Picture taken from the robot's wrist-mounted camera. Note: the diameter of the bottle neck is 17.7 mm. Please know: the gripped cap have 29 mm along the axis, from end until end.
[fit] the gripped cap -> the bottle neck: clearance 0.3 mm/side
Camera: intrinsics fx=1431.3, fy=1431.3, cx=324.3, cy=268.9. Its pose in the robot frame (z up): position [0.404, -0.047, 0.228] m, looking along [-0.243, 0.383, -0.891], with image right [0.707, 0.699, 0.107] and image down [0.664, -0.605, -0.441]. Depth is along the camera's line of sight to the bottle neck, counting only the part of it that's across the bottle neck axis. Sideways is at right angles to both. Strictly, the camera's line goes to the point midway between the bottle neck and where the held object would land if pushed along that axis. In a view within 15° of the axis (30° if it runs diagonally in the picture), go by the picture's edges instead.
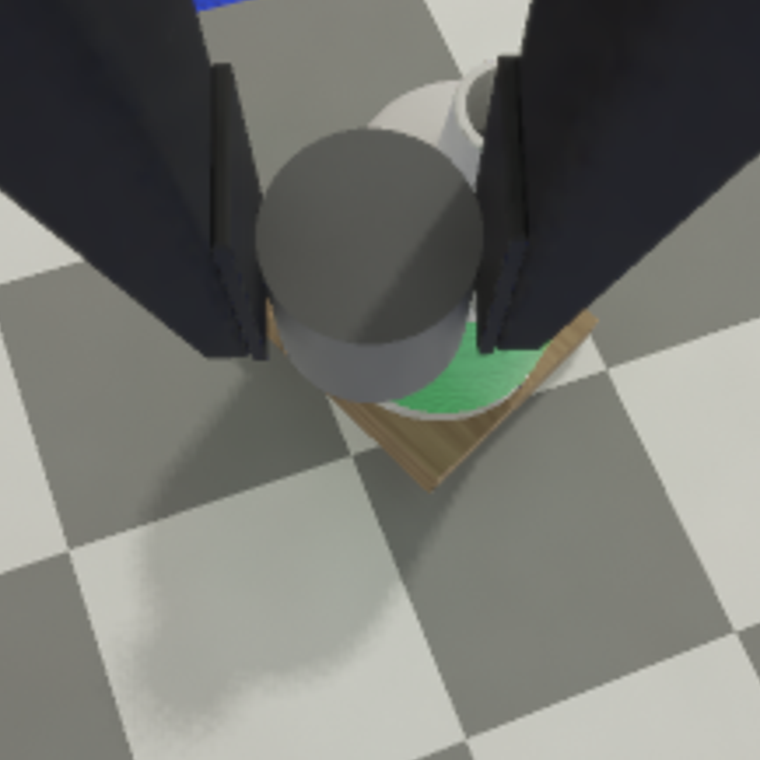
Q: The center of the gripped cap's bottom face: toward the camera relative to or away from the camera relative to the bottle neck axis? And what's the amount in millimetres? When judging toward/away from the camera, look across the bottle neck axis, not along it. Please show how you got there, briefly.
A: Bottom at (371, 309), bottle neck at (517, 109)
Gap along the axis ≈ 9.1 mm
Pushed straight on, it lands at (361, 339)
Its miss has a component of 270.2 px toward the camera
Scale that way ≈ 6.55 px/mm
Offset = 270.2 / 6.55 = 41.3 mm
=> Toward, 41.3 mm
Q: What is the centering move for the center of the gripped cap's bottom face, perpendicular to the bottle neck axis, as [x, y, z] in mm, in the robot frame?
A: [-9.4, 41.0, 0.0]
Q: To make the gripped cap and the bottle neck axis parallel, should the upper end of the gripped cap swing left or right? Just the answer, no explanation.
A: Right
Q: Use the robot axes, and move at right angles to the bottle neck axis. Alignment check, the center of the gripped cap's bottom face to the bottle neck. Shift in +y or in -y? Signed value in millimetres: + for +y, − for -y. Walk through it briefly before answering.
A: Move right ≈ 8.3 mm, along [0.91, 0.41, 0.00]
Move away from the camera ≈ 41.3 mm, along [-0.41, 0.91, 0.00]
y: 8.3 × 0.41 + 41.3 × 0.91 = 41.0 mm
=> 41.0
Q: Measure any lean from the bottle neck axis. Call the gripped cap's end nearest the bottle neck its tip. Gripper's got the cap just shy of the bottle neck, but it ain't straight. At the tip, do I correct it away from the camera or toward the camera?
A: Toward
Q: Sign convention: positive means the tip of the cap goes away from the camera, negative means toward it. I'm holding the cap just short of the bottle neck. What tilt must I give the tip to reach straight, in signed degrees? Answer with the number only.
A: -12
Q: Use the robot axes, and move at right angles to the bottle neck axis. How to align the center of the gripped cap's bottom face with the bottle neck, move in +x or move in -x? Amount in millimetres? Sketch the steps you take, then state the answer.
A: Move right ≈ 8.3 mm, along [0.91, 0.41, 0.00]
Move away from the camera ≈ 41.3 mm, along [-0.41, 0.91, 0.00]
x: 8.3 × 0.91 + 41.3 × -0.41 = -9.4 mm
=> -x, 9.4 mm
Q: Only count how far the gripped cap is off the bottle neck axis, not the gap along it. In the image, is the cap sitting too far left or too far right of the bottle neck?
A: Left
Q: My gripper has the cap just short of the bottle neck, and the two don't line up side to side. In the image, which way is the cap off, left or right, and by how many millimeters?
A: Left, 8.3 mm
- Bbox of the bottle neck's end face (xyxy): [454, 56, 579, 164]
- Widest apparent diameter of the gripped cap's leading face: 191 px
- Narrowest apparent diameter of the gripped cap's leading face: 183 px
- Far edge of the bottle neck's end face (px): (534, 60)
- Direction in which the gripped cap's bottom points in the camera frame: [0.04, 0.29, 0.96]
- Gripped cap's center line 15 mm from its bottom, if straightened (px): (389, 253)
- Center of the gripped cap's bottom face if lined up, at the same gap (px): (532, 72)
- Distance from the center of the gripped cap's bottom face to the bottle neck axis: 42.1 mm
